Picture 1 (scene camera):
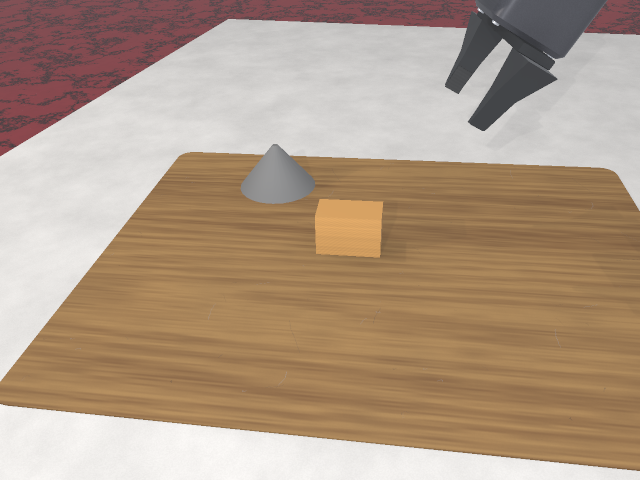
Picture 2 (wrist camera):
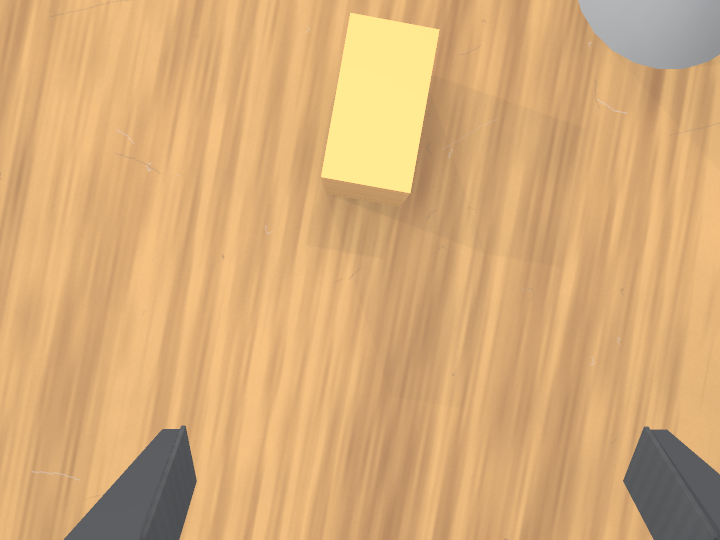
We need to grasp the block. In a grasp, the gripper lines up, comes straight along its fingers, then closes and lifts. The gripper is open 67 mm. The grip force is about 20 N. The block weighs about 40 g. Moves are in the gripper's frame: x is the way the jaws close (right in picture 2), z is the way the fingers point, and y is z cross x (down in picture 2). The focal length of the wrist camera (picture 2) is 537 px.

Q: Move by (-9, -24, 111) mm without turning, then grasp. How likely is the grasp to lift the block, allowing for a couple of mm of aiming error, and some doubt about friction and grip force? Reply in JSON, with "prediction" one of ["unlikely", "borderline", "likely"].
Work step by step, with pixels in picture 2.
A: Open fingertips: (244, 110) and (462, 113)
Their height above the table: 26 mm
Way in: clear.
The fingers overlap it by 12 mm from their tips.
Width at the pads: 27 mm
Once gripped, the pads press on it about 5° from head-on.
Weight: about 40 g
Center of mass: (377, 119)
The pads can hold that.
Answer: {"prediction": "likely"}
